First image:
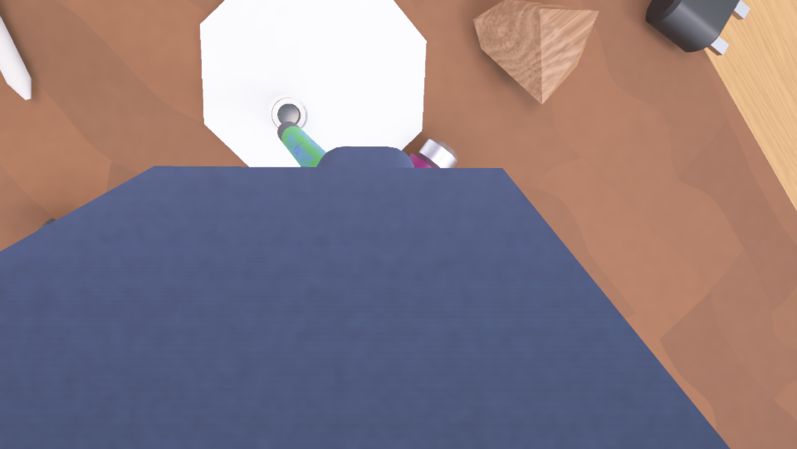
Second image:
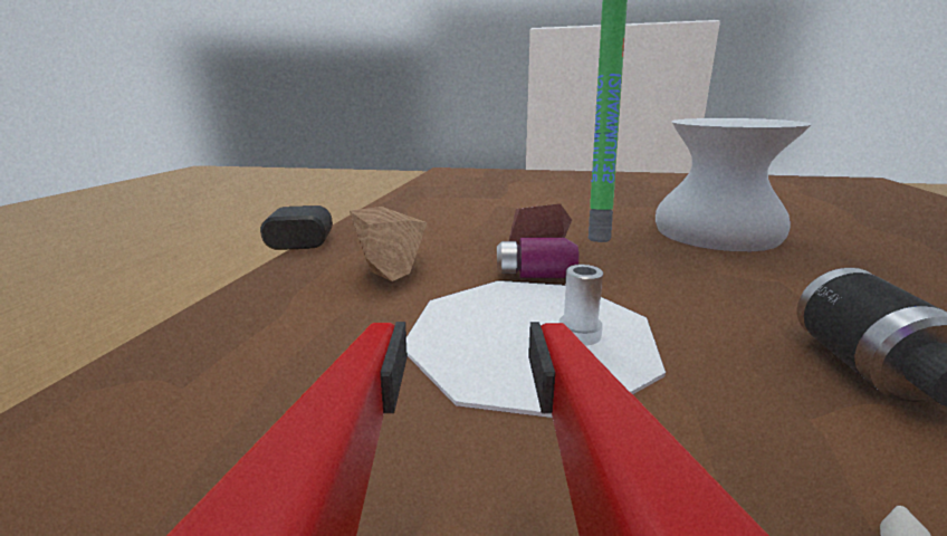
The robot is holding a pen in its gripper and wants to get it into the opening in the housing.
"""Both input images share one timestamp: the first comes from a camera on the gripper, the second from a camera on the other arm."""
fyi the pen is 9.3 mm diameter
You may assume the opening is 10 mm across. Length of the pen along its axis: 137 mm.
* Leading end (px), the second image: (599, 241)
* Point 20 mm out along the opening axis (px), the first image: (290, 115)
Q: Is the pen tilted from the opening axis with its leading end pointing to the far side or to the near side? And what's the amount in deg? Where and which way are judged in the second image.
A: 10° to the near side
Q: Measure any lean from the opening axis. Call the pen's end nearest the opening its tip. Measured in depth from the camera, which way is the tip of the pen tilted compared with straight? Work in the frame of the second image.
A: Toward the camera
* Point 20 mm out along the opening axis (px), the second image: (588, 225)
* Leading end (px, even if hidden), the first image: (288, 132)
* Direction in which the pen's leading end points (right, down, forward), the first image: [-0.35, -0.33, 0.88]
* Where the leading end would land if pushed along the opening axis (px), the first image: (287, 130)
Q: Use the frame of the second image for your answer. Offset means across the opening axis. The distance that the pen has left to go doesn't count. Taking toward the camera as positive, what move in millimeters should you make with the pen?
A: 5 mm
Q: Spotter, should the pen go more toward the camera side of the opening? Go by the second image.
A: Yes
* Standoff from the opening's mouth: 12 mm
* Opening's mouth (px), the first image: (289, 115)
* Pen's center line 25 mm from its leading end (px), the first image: (299, 143)
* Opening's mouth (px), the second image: (584, 270)
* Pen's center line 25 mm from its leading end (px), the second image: (603, 181)
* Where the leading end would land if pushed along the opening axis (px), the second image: (596, 267)
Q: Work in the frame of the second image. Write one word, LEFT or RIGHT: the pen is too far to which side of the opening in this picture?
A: RIGHT
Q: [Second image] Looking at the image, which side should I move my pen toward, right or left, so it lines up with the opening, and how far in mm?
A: Left, 5 mm
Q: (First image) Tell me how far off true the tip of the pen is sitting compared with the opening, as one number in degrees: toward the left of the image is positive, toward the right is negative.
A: 8°
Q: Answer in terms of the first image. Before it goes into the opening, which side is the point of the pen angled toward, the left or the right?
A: It's angled toward the left.
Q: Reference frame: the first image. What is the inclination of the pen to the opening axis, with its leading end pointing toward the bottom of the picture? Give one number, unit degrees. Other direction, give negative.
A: -7
